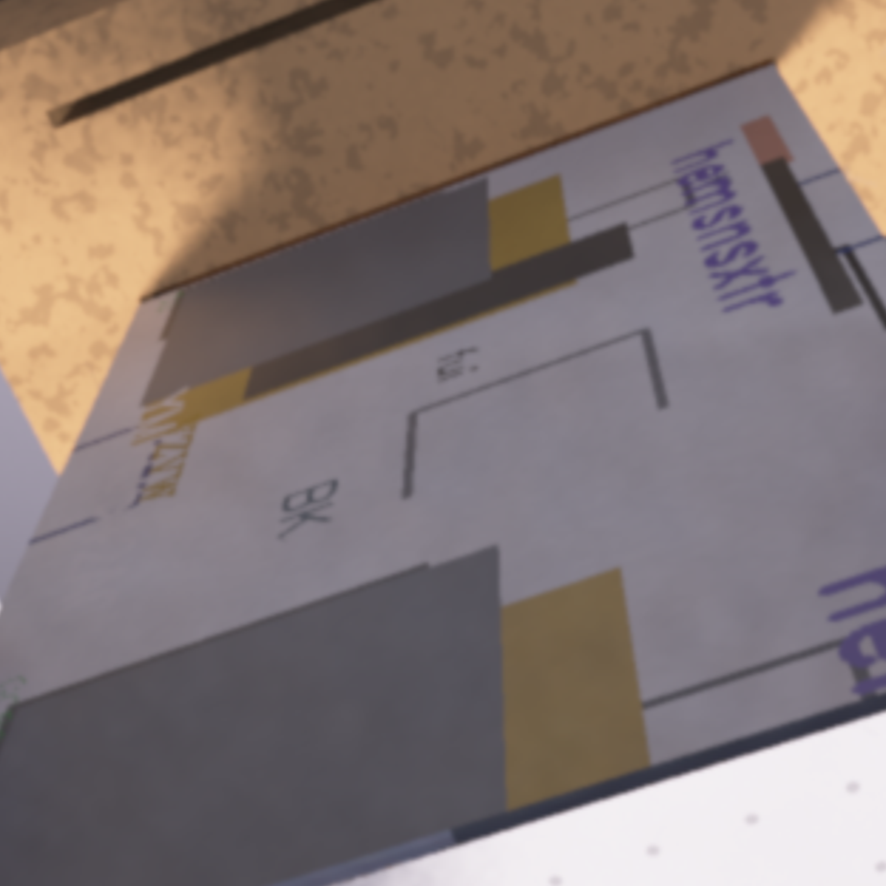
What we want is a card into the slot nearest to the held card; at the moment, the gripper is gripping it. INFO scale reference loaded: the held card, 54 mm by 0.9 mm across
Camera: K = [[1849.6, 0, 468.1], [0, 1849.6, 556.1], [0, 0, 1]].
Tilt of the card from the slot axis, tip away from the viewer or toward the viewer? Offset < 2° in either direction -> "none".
none
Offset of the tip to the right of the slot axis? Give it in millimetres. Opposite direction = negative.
-0.1
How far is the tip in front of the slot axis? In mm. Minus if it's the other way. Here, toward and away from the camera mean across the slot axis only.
0.2
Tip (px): (448, 192)
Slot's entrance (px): (450, 189)
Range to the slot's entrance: 15.1 cm
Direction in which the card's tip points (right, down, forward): [0.00, -0.47, 0.89]
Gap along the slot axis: 1.5 mm
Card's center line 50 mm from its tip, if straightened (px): (440, 456)
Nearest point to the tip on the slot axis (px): (449, 195)
